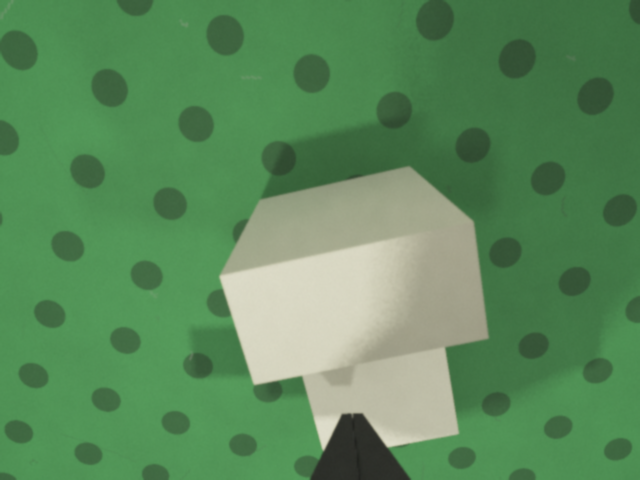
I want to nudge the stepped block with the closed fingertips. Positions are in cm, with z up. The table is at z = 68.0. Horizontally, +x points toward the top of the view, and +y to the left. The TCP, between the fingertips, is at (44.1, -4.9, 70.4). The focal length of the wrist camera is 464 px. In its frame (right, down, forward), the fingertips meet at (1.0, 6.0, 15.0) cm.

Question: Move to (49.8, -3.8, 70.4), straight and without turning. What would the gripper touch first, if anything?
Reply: The stepped block

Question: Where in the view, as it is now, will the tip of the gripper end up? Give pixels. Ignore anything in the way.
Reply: (315, 263)

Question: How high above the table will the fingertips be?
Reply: 2.4 cm
